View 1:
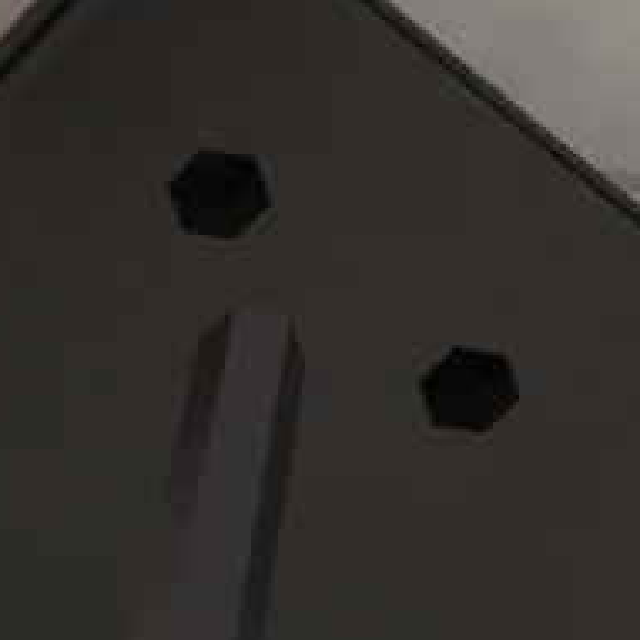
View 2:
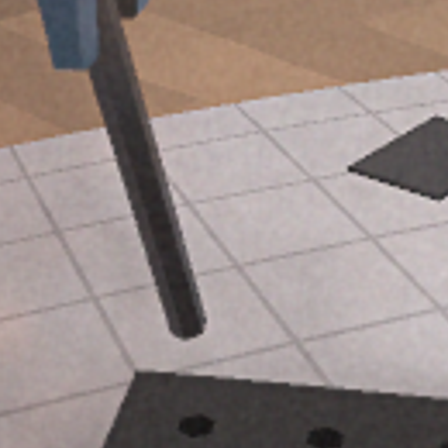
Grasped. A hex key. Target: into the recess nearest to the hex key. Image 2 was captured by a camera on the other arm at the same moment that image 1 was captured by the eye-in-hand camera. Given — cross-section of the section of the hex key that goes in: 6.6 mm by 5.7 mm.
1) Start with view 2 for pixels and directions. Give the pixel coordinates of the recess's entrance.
[196, 426]
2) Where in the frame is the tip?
[189, 328]
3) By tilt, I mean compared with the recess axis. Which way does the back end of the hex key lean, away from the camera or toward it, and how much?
Toward the camera, 10 degrees.
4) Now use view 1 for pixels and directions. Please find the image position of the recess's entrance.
[218, 194]
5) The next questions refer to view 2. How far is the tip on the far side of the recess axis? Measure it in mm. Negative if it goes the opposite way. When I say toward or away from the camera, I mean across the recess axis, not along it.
-1
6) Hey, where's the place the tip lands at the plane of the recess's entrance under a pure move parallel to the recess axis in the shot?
[195, 428]
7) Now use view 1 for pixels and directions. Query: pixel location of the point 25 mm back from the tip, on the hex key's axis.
[207, 588]
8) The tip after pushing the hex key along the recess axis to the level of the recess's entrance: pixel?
[211, 202]
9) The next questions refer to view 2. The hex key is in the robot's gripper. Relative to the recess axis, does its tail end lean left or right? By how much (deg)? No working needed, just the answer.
left, 10°
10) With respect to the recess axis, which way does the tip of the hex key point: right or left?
right
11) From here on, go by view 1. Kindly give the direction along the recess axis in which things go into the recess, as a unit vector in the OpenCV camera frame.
[0.08, -0.37, 0.93]
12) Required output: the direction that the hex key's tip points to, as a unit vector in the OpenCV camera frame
[0.29, -0.44, 0.85]
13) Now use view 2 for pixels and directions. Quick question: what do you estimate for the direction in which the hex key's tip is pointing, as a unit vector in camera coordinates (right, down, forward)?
[0.20, 0.63, 0.75]
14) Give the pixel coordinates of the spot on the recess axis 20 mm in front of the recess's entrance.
[190, 334]
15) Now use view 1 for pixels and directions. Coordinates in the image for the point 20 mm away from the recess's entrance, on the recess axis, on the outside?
[258, 326]
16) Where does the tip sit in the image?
[253, 346]
